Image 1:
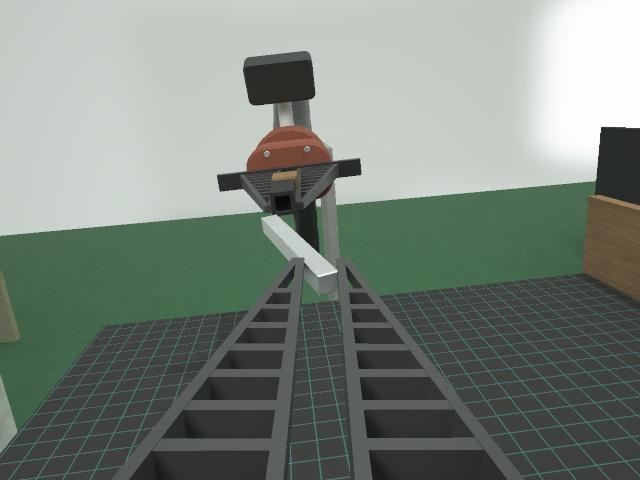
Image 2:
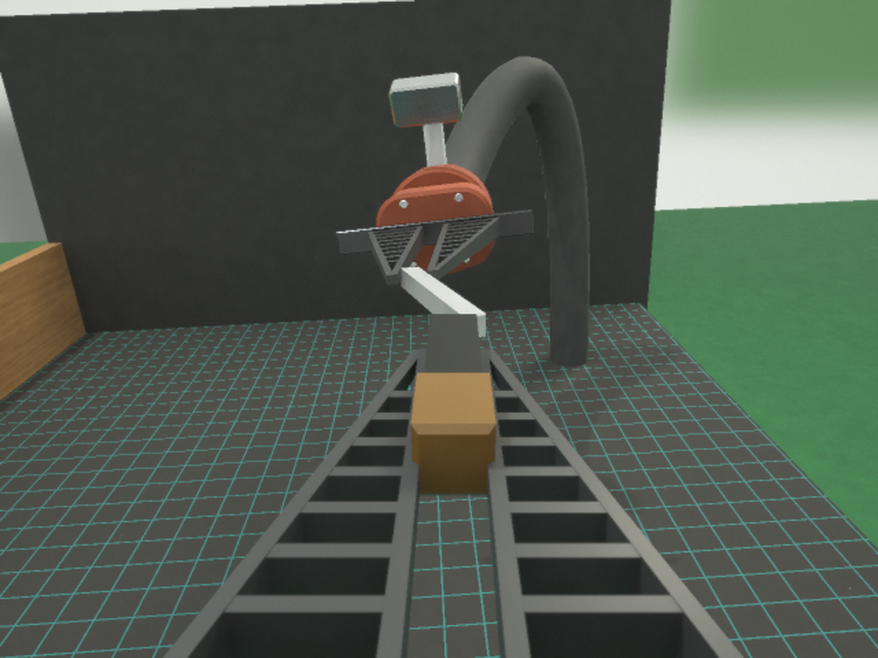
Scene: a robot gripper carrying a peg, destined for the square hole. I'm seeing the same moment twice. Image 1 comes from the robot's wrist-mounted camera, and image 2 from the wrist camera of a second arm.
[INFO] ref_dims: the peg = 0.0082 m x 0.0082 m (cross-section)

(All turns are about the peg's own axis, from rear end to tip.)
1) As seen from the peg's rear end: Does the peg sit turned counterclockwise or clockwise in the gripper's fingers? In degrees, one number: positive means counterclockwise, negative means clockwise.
7

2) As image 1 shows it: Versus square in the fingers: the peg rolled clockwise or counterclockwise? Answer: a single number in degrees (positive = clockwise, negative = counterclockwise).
-7
